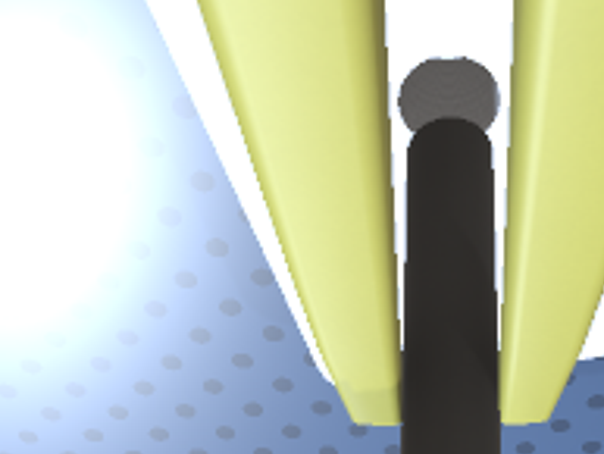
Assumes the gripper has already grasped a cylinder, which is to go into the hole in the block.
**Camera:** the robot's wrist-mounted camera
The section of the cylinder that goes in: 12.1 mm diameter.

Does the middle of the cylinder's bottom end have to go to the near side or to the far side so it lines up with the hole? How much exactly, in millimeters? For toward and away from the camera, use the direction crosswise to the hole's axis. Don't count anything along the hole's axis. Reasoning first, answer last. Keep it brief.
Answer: Tip at x=449, y=155, hole at x=449, y=101
Gap along the axis ≈ 9.0 mm
Pushed straight in, it lands at x=449, y=111
Its miss has a component of 9.8 px to the far side
Scale that way ≈ 6.25 px/mm
Offset = 9.8 / 6.25 = 1.6 mm
So: Near side, 1.6 mm

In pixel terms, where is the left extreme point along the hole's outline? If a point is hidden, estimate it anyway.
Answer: x=398, y=102

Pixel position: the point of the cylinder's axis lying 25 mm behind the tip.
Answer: x=450, y=286

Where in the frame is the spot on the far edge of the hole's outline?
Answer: x=449, y=145

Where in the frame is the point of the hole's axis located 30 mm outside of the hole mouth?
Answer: x=449, y=255

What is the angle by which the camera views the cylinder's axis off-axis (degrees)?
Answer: 39°
